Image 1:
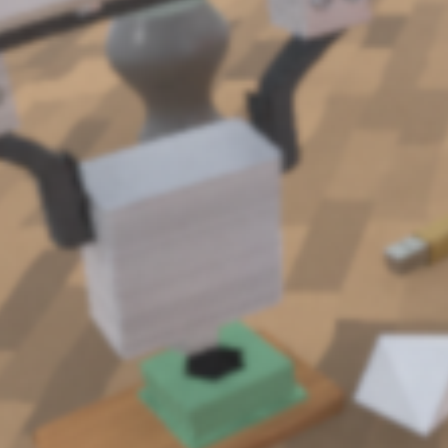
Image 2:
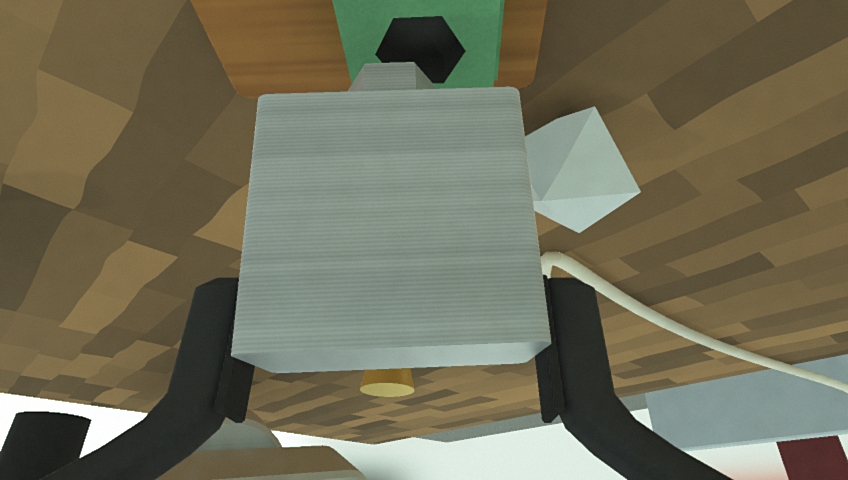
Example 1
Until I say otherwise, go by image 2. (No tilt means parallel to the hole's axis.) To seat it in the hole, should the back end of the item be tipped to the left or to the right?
left
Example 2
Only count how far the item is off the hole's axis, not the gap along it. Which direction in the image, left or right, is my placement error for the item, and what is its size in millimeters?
Left, 5 mm
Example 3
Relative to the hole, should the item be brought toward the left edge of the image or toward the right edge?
It should be brought toward the right edge.
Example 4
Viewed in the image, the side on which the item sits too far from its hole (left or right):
Left
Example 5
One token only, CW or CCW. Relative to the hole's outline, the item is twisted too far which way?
CW
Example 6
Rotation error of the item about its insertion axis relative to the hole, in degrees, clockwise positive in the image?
+3
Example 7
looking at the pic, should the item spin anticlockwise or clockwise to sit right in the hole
anticlockwise
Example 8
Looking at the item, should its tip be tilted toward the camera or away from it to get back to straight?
away
